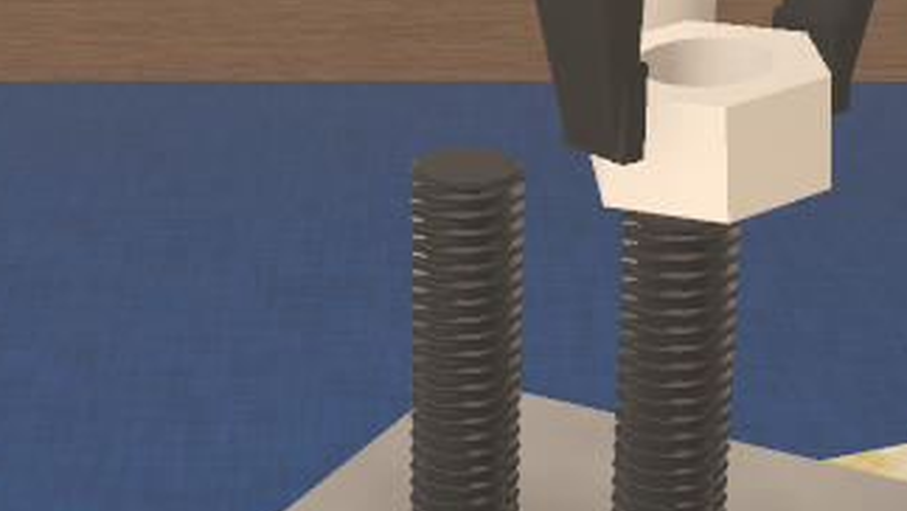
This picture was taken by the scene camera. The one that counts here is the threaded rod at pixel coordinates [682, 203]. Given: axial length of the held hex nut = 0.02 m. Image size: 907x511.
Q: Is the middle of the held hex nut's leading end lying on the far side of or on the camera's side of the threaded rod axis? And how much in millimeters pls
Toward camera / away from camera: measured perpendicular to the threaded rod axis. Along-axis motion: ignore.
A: 44.5 mm to the camera's side
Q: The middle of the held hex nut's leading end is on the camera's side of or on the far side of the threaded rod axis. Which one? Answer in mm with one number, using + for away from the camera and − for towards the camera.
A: -44.5
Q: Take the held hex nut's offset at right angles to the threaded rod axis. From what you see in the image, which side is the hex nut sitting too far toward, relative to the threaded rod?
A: The right
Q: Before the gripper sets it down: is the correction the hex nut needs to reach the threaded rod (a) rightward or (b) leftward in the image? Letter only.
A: b
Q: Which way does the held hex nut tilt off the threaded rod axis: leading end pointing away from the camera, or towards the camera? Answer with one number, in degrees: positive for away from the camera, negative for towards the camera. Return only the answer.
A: 3
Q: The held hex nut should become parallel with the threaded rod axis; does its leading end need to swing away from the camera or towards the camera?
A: Towards
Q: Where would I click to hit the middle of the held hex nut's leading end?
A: (708, 173)
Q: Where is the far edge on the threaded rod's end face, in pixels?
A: (683, 185)
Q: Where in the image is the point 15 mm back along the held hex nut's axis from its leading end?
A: (706, 91)
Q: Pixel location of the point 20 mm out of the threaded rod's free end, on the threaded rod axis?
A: (686, 106)
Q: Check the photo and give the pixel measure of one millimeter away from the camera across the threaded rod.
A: 1.8
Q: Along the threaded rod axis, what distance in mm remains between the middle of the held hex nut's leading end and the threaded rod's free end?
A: 22.2 mm
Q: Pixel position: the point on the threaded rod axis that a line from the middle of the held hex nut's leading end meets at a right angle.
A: (687, 95)
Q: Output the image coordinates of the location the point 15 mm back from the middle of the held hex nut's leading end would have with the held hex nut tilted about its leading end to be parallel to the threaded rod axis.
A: (712, 89)
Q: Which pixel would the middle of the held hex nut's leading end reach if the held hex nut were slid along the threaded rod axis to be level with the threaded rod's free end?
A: (702, 292)
